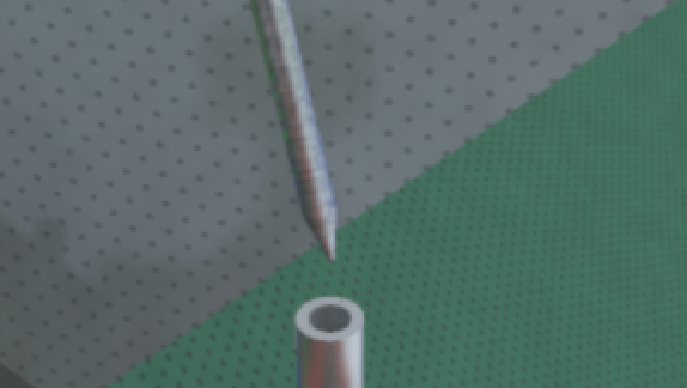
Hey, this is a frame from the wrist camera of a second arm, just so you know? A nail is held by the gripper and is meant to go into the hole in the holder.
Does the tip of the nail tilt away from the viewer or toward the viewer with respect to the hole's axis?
Toward
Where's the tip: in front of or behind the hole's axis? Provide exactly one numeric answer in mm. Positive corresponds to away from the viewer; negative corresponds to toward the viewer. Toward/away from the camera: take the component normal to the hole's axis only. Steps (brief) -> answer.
Tip at (331, 259), hole at (330, 318)
Gap along the axis ≈ 8.5 mm
Pushed straight in, it lands at (331, 330)
Its miss has a component of 11.7 px toward the viewer
Scale that way ≈ 6.74 px/mm
Offset = 11.7 / 6.74 = 1.7 mm
Final answer: -1.7
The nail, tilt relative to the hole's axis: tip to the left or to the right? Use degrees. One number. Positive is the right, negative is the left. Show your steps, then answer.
Tip at (331, 259)
20 mm back along its center line: (281, 57)
If it were straight, that would be at (330, 73)
The difference has a component of 49.7 px to the left
At about 11.49 px/mm, that's 49.7 / 11.49 = 4.3 mm
Its rear end leans asin(4.3 / 20) = 12° that way, so its tip points to the right
Final answer: 12
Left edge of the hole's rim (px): (308, 318)
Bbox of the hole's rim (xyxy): [308, 304, 351, 332]
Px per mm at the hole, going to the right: 10.4
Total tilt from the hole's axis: 18°
